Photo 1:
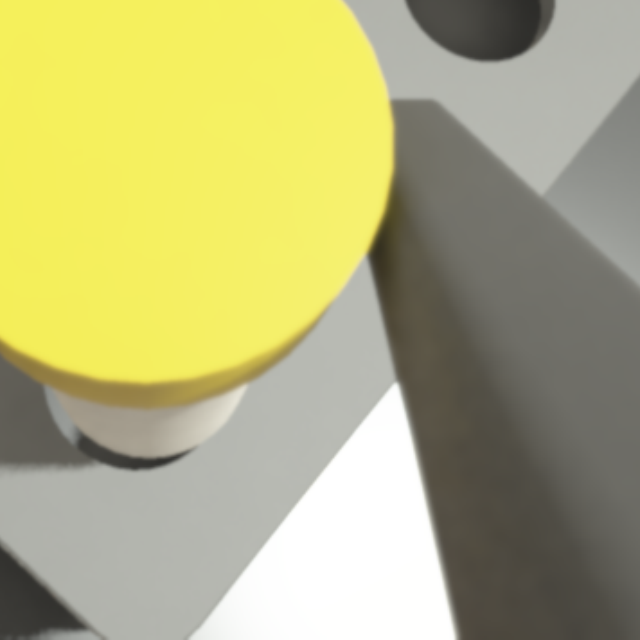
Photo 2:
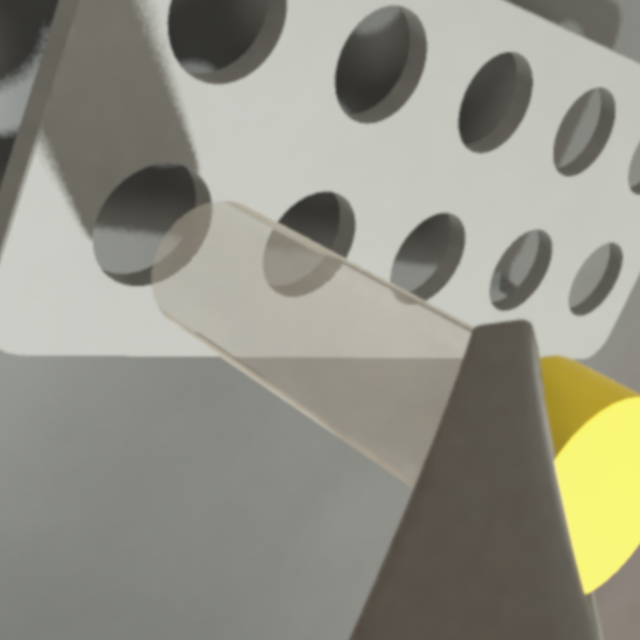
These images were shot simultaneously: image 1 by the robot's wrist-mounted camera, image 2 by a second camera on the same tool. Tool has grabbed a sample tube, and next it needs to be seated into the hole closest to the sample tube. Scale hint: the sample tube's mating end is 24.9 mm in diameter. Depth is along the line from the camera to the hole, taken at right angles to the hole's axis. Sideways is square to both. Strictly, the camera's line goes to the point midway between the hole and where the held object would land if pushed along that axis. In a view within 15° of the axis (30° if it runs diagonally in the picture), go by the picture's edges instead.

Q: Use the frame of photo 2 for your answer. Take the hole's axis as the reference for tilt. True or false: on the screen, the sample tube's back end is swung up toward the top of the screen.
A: True

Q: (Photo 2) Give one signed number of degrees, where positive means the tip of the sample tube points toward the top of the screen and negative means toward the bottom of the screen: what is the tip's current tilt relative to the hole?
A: -4

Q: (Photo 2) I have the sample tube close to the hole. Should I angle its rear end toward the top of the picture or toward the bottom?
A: Bottom

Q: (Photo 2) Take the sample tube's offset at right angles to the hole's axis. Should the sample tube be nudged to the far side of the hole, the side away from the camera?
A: Yes

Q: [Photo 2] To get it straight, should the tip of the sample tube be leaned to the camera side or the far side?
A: Lean it 9° to the camera side.

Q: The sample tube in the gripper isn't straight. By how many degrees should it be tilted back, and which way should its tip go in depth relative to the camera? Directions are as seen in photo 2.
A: 9°, tip toward the camera

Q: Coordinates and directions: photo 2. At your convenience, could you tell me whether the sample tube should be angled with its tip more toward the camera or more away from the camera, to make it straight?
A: Toward
